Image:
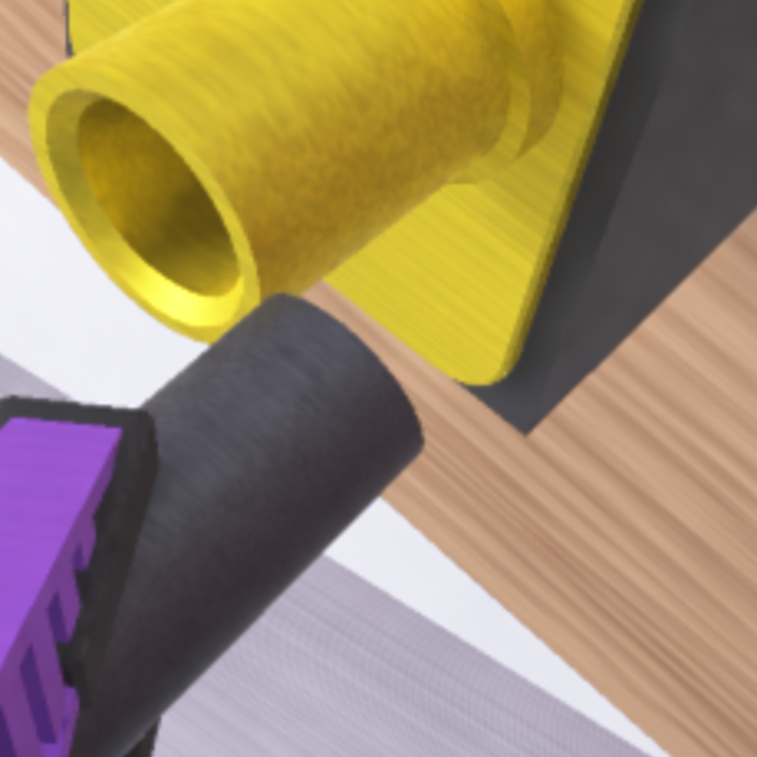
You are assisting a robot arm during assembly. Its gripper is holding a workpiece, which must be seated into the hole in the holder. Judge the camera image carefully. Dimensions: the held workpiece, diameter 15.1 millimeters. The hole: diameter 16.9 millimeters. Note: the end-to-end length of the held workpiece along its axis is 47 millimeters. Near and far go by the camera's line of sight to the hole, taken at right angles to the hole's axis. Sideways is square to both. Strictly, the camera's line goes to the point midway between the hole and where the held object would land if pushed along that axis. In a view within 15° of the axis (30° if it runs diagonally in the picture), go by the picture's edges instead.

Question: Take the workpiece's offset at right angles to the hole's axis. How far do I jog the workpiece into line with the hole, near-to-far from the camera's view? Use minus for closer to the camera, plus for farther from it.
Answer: +10 mm
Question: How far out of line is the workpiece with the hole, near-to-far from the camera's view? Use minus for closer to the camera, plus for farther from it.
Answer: -10 mm
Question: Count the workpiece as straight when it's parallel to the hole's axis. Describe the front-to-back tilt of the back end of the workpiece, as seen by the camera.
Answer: Leaning away from the camera
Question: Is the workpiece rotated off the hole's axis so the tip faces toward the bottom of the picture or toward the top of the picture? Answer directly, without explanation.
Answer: up
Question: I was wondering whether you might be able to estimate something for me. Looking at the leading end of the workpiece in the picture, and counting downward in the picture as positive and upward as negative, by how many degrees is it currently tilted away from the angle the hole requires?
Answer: -3.4°
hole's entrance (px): (141,212)
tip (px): (340,379)
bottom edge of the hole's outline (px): (214,304)
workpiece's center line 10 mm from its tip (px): (233,479)
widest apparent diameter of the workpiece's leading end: 219 px
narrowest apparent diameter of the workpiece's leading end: 81 px
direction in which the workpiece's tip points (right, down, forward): [0.58, -0.60, 0.55]
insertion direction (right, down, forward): [0.56, -0.52, 0.64]
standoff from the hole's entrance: 1 mm
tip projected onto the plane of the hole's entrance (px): (351,370)
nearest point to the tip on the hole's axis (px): (129,220)
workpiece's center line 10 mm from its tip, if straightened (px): (232,470)
